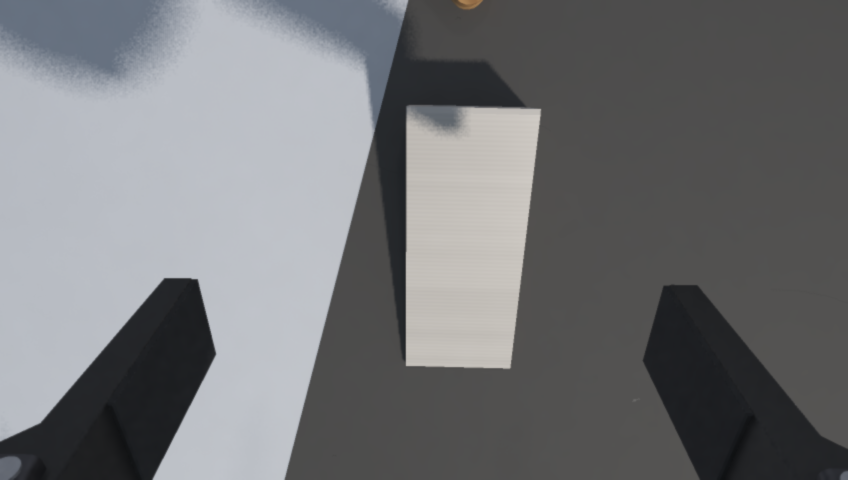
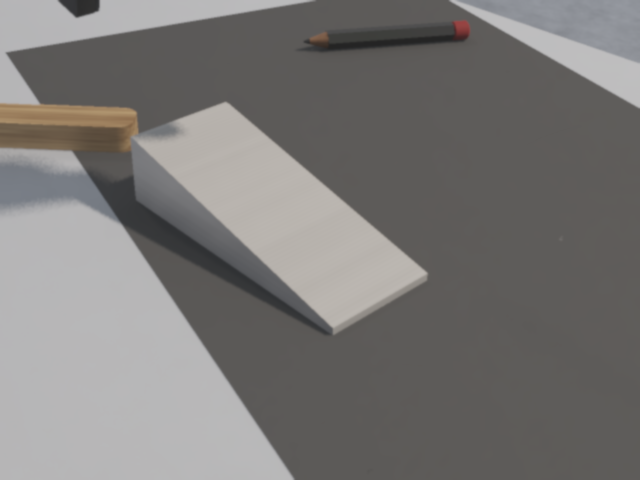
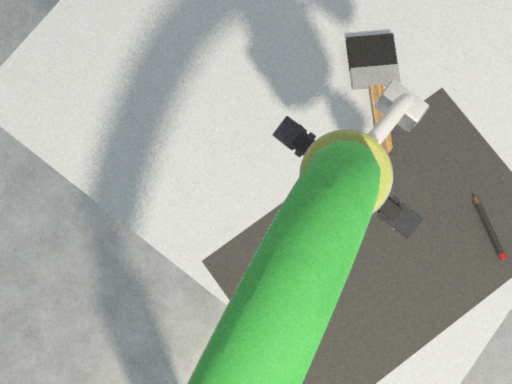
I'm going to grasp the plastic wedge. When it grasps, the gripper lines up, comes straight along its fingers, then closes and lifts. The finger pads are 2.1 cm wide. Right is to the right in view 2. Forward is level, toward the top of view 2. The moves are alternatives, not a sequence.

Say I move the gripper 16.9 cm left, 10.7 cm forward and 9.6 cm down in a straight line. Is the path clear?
No.

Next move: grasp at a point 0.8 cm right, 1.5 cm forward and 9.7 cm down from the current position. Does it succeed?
Yes

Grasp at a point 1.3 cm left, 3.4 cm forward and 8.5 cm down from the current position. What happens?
It's held firmly, and lifts cleanly.
